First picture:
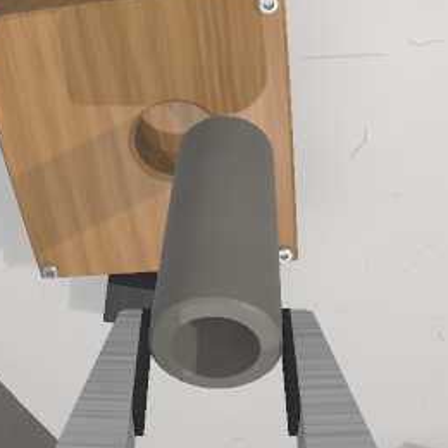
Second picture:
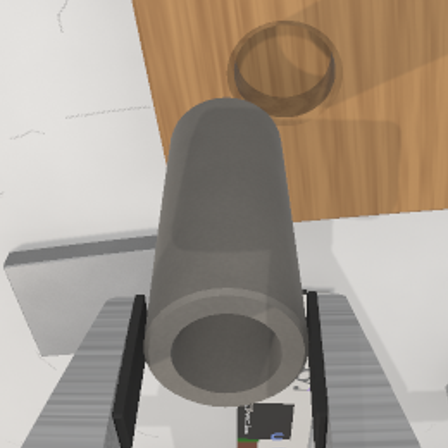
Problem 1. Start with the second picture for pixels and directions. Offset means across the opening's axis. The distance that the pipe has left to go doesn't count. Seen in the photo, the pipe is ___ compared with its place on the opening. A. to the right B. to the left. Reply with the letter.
B
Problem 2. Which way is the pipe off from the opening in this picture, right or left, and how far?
Left, 16.3 mm
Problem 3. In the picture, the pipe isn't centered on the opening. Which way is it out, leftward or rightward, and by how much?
Leftward, 16.3 mm
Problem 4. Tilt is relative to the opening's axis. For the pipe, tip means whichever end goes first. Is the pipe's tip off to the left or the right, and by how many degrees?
The left, 2.3°
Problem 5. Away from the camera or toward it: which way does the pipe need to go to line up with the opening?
toward
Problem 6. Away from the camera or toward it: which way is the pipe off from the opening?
away
